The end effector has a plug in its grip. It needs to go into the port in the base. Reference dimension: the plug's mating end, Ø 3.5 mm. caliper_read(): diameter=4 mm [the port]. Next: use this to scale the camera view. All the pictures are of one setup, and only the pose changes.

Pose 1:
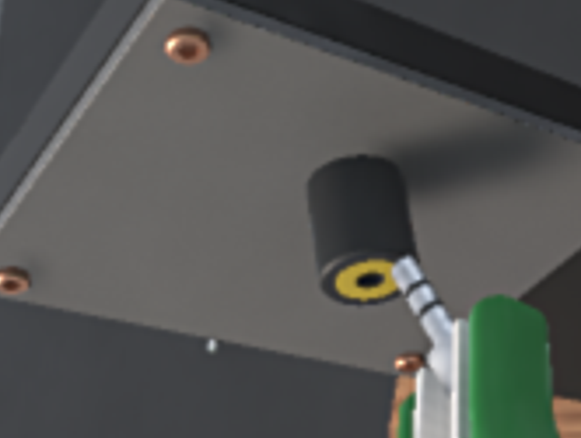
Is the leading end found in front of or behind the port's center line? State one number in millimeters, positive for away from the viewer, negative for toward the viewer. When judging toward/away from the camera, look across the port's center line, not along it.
-5
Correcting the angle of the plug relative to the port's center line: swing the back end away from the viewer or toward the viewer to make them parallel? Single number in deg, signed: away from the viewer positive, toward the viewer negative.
4

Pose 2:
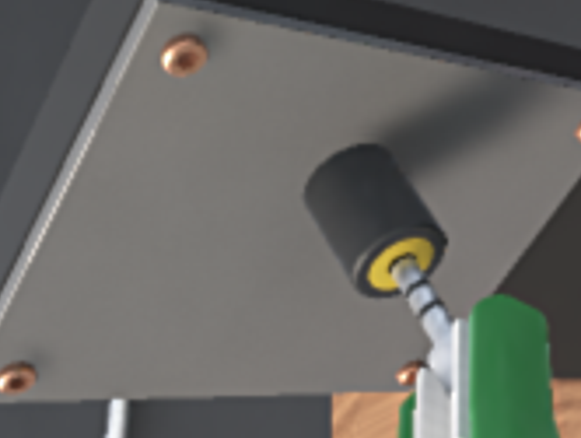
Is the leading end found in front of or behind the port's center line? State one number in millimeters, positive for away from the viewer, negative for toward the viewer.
0
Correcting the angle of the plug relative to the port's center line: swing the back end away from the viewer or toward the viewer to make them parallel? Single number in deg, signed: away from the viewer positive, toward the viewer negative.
0

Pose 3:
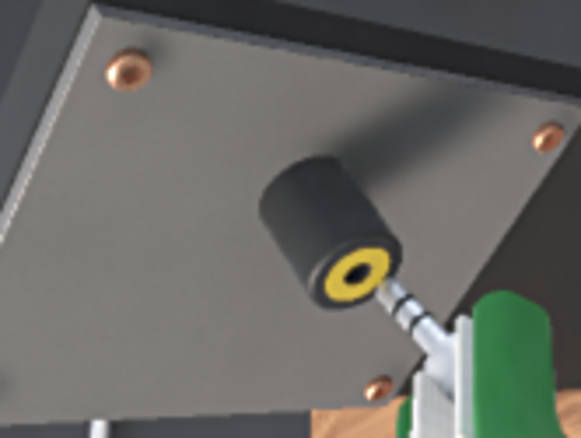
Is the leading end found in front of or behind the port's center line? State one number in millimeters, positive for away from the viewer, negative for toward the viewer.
2
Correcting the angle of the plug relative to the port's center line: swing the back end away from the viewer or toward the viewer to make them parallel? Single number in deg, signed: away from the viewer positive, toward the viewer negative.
3

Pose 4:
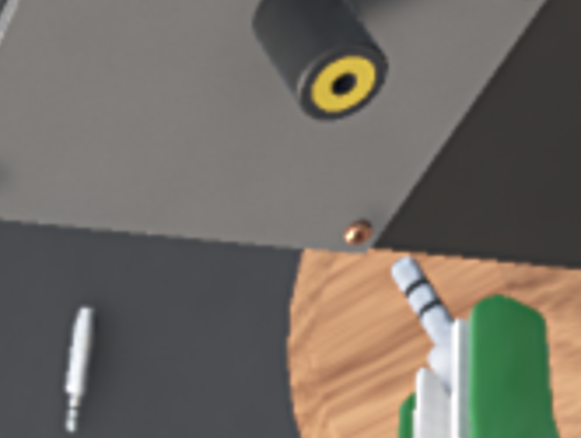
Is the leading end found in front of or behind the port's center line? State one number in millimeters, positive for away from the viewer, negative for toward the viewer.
4
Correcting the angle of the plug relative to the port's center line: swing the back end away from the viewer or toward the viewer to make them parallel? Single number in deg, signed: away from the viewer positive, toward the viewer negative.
-1

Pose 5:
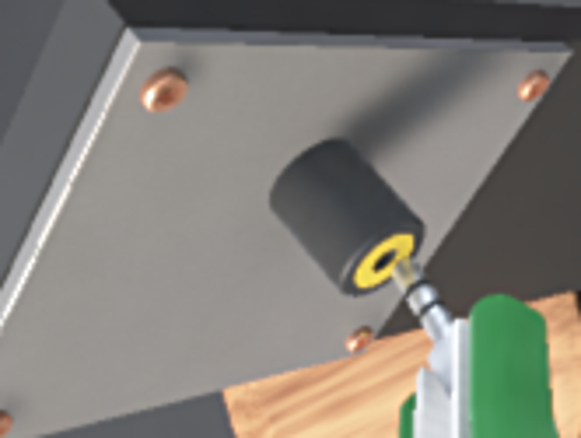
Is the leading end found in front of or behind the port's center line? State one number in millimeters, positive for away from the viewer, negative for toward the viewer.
4
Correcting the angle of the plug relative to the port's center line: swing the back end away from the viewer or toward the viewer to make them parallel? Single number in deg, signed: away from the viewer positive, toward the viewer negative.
11

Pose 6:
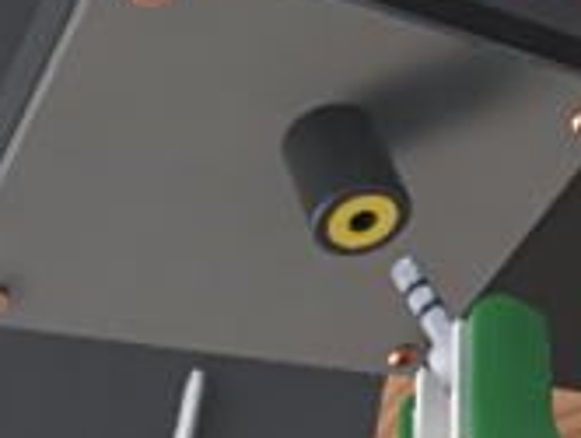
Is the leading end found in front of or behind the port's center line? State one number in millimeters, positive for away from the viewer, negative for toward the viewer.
3
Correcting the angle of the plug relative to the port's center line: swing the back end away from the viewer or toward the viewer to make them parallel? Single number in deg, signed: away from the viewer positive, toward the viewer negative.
-5

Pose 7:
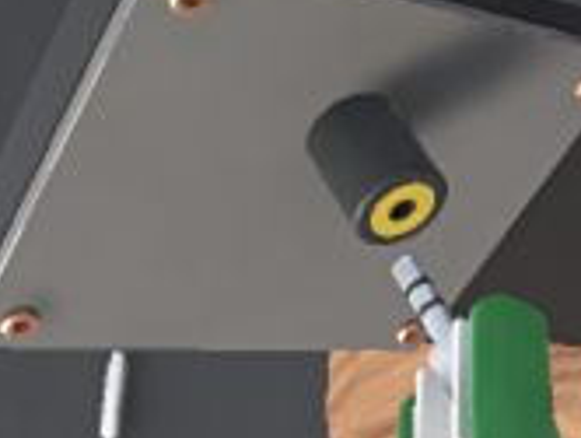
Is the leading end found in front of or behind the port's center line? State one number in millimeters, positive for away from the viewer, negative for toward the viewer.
1
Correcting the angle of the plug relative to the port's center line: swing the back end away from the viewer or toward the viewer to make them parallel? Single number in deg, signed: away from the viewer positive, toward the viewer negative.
-2

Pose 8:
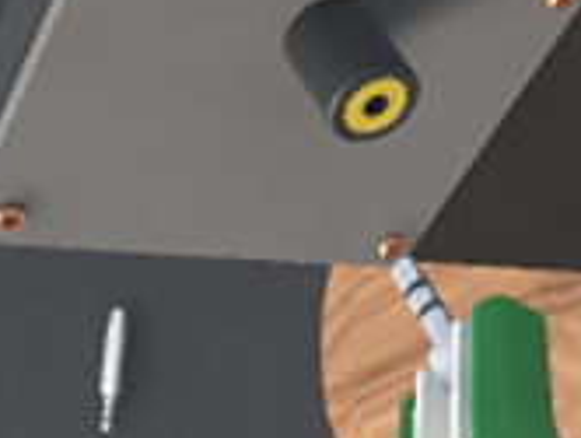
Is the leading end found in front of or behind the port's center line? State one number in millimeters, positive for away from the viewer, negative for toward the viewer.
3
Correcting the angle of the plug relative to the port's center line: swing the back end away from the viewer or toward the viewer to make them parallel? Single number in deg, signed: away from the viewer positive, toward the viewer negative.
0
